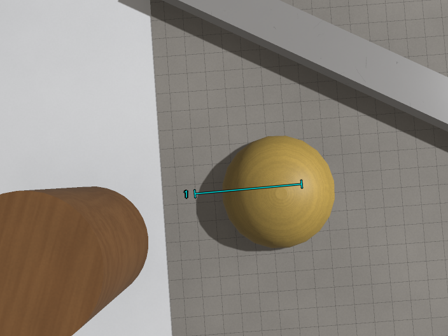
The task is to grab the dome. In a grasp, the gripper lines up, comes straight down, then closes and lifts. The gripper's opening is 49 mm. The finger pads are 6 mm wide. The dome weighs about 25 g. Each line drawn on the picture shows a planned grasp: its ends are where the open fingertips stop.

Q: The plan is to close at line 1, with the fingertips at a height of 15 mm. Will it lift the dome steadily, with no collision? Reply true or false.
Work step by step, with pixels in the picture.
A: Open fingertips: (194, 193) and (301, 184)
Way in: a finger hits the dome at (304, 188).
Answer: false
